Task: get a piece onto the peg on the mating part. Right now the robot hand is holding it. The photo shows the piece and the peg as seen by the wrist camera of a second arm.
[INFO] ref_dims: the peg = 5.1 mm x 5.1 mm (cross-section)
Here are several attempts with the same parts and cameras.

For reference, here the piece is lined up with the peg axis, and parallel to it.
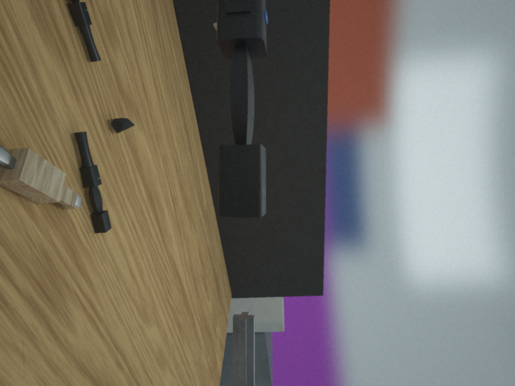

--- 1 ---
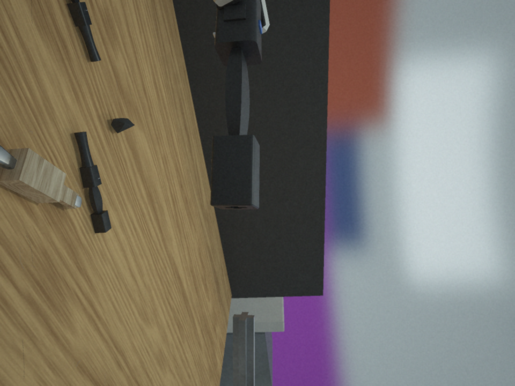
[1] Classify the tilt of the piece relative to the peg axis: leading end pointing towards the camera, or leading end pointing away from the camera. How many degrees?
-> 8.9 degrees towards

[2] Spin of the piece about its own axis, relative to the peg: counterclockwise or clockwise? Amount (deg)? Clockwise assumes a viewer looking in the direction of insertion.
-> 1.6 degrees clockwise

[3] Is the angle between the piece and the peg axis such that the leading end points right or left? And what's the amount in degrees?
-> 1.3 degrees left

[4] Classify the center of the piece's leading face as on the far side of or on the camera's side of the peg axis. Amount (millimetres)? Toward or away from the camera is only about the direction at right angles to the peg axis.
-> 0 mm

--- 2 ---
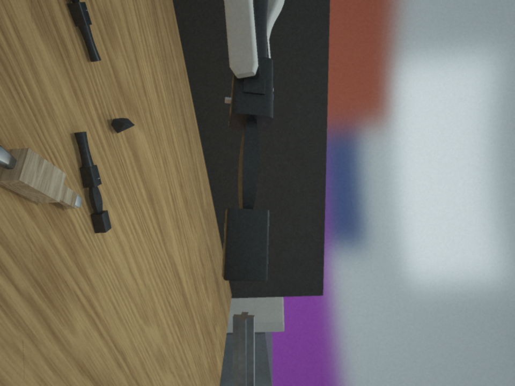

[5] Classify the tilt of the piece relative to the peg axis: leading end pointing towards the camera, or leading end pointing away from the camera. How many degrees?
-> 11.0 degrees towards

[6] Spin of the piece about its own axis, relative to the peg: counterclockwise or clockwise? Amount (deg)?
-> 15.9 degrees counterclockwise

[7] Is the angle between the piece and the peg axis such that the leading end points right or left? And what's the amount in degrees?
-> 2.6 degrees left

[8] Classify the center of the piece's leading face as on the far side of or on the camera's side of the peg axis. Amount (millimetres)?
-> 0 mm

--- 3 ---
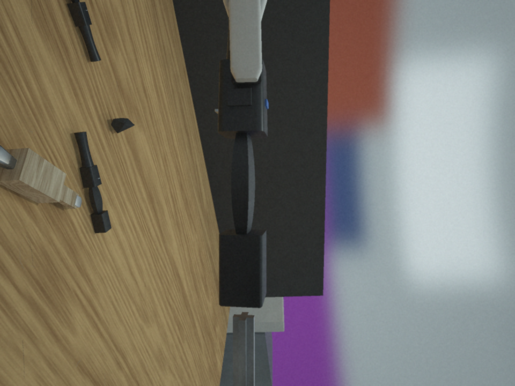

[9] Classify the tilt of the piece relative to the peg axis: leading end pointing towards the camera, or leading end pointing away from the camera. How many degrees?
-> 0.0 degrees

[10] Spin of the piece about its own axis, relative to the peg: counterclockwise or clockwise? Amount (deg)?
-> 0.0 degrees

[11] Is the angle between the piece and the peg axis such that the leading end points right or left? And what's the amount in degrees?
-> 0.2 degrees left

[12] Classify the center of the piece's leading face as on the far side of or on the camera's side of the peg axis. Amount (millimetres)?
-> 0 mm

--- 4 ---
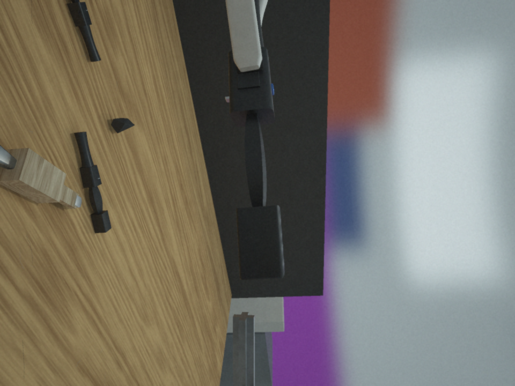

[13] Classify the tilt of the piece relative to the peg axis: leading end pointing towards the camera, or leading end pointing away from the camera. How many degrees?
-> 8.7 degrees towards

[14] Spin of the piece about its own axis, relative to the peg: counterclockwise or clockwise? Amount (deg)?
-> 0.8 degrees counterclockwise

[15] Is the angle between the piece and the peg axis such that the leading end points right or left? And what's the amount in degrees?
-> 3.4 degrees right

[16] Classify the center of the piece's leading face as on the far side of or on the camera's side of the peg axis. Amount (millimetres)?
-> 0 mm

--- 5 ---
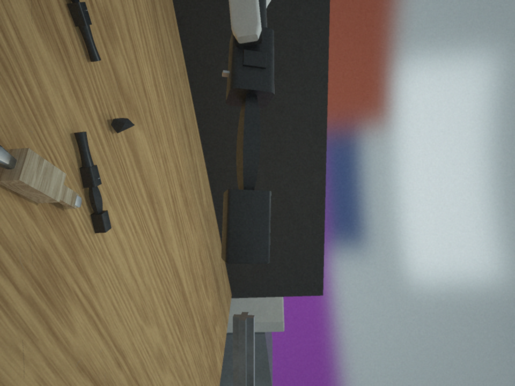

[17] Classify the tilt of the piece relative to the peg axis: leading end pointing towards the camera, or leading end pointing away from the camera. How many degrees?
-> 6.8 degrees towards

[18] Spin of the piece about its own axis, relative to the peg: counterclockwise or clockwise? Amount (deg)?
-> 19.4 degrees counterclockwise

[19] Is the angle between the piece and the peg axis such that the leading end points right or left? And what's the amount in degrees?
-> 1.9 degrees left

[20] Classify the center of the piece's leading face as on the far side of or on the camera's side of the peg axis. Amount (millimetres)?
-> 1 mm to the camera's side

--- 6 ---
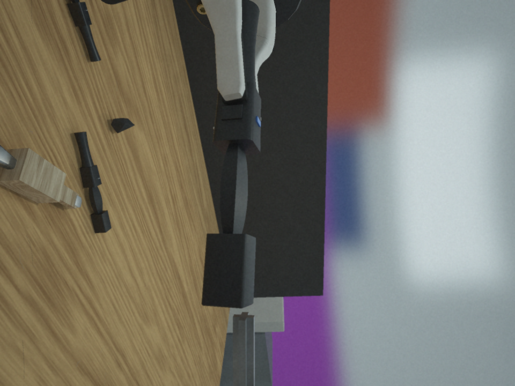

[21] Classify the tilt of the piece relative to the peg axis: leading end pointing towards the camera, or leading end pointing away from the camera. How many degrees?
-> 13.9 degrees towards

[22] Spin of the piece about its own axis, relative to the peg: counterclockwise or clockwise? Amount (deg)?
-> 6.8 degrees clockwise

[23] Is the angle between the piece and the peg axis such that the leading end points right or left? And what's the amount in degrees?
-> 3.3 degrees left

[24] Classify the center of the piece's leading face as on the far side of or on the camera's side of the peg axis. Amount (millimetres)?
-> 1 mm to the camera's side

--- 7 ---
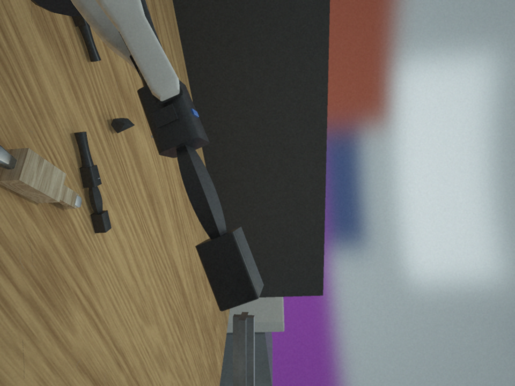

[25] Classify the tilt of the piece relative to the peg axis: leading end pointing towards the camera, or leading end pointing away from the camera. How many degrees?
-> 3.9 degrees towards

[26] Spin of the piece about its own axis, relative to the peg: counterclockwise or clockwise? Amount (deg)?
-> 0.7 degrees clockwise

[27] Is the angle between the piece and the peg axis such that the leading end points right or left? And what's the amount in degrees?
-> 21.0 degrees right

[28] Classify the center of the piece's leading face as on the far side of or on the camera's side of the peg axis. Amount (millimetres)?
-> 1 mm to the far side
